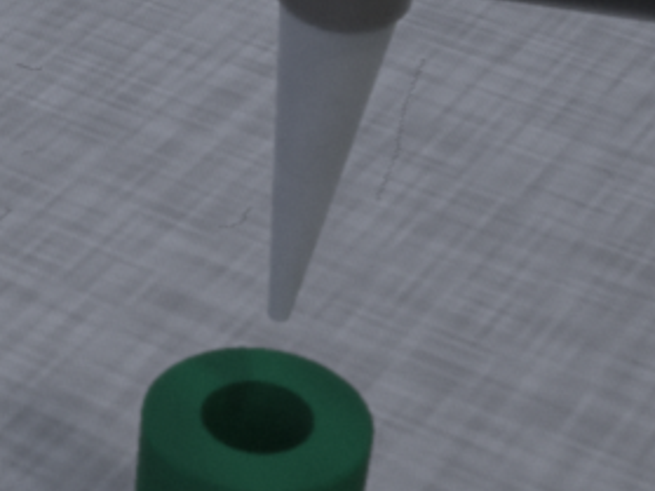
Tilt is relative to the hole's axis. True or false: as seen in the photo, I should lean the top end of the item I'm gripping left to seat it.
True
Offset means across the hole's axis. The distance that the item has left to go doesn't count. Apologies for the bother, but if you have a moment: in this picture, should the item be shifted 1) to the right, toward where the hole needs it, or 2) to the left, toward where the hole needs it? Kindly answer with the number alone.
2
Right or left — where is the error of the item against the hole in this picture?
Right
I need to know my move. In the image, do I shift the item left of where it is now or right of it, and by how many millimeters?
Left of it, 1 mm
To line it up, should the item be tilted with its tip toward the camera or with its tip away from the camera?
Tilt it 2° with its tip toward the camera.
